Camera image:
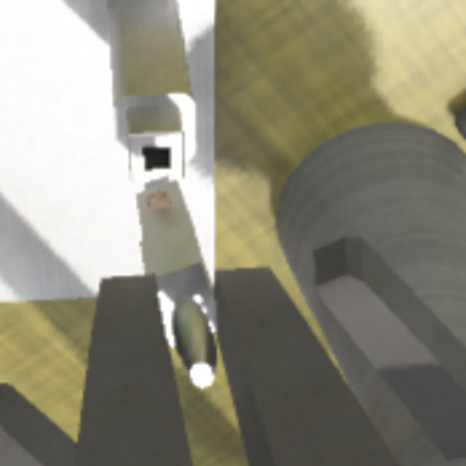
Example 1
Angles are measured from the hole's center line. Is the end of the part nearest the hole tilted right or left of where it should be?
left

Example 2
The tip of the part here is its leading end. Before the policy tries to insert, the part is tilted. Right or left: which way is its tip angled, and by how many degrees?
Left, 2 degrees

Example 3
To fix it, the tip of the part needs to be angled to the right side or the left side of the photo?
It needs to be angled to the right side.

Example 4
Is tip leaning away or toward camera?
away
